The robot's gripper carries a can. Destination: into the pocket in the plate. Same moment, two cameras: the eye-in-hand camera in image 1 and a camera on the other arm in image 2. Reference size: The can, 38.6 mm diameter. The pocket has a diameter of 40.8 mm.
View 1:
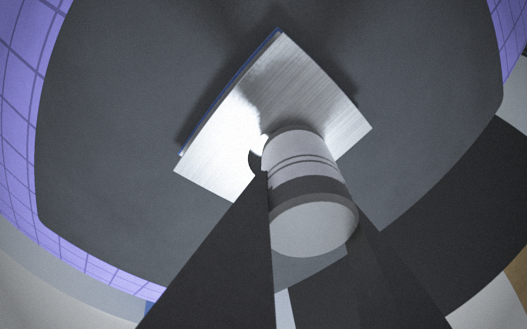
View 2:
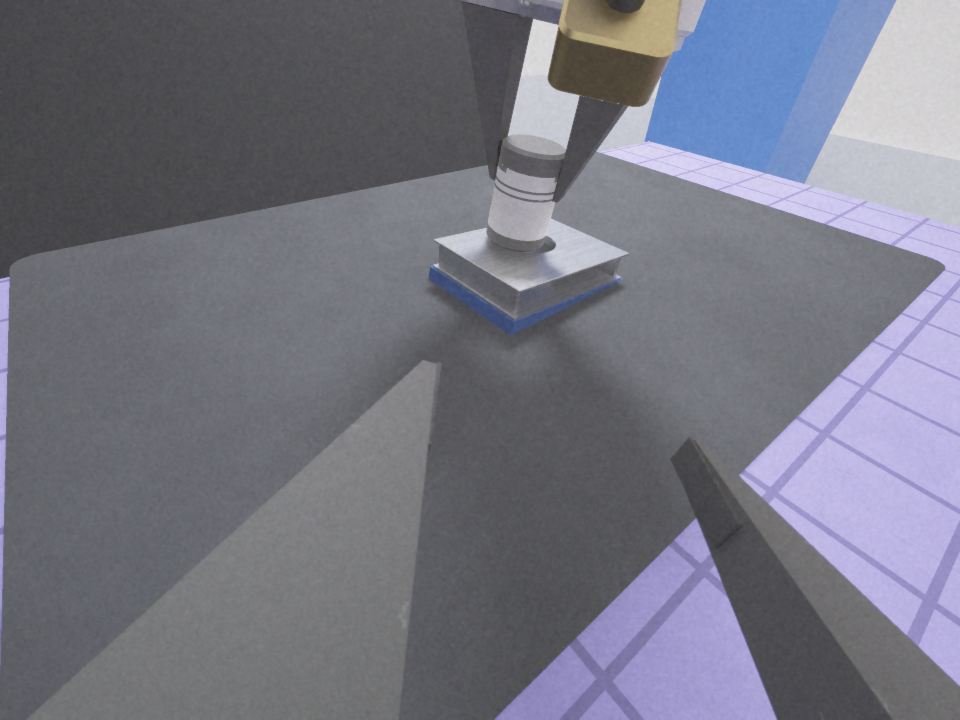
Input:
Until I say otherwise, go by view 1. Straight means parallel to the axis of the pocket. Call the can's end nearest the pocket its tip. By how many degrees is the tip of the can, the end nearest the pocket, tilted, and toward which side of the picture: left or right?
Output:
2.9° to the right
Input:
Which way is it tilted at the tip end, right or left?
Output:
right
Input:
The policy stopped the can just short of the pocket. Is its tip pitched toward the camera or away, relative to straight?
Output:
Its tip is pitched away from the camera.
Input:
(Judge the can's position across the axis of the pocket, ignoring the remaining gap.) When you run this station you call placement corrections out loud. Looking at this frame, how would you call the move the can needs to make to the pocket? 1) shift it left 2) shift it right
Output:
1
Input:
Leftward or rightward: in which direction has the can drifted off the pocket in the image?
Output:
Rightward
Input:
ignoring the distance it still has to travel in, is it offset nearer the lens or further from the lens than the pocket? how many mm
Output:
nearer the lens, 2.6 mm
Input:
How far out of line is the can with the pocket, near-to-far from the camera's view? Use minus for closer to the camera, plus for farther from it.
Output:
-2.6 mm
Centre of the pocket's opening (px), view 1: [280, 158]
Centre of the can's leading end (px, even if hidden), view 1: [294, 153]
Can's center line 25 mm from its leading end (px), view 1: [300, 179]
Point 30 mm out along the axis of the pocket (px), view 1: [288, 194]
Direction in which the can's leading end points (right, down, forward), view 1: [0.00, -0.56, 0.83]
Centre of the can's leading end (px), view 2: [514, 238]
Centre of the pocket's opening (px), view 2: [525, 240]
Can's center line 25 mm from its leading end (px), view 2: [522, 201]
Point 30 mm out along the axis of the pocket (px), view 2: [533, 194]
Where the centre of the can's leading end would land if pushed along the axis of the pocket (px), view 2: [514, 241]
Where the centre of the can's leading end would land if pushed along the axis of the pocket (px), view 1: [293, 151]
